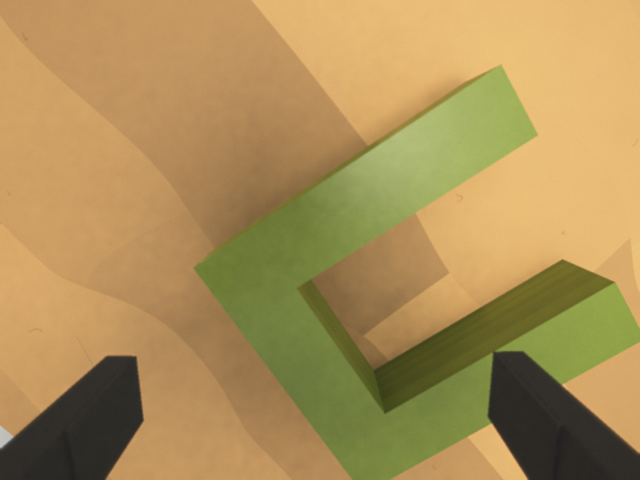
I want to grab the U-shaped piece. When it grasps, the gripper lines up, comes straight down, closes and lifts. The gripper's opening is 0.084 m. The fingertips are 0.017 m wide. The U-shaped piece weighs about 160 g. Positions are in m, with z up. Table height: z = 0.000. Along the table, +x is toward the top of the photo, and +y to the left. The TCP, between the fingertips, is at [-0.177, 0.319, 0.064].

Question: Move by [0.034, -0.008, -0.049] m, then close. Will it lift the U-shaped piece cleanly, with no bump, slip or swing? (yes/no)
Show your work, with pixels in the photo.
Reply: Open fingertips: [216, 215] and [461, 213]
Their height above the table: 0.014 m
Way in: clear.
The fingers overlap it by 0.014 m from their tips.
Width at the pads: 0.057 m
Once gripped, the pads press on it head-on.
Weight: about 160 g
Center of mass: [393, 302], 0.039 m horizontally from the middle of where it's gripped
The pads can hold that.
Answer: yes
